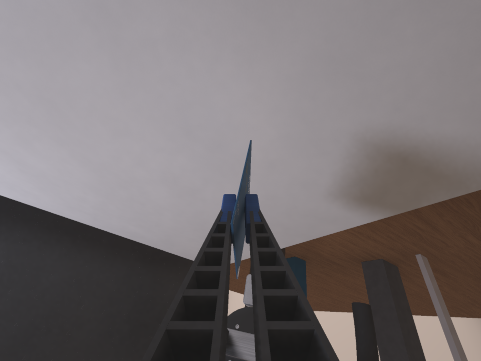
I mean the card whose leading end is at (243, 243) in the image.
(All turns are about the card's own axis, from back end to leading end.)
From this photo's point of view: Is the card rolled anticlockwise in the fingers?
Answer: No
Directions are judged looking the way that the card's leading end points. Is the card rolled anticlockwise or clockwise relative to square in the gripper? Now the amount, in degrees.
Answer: Clockwise, 10°
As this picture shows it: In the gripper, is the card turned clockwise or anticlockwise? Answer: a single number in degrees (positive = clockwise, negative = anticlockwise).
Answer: 10
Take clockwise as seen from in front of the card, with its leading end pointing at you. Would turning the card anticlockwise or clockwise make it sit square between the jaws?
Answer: Clockwise
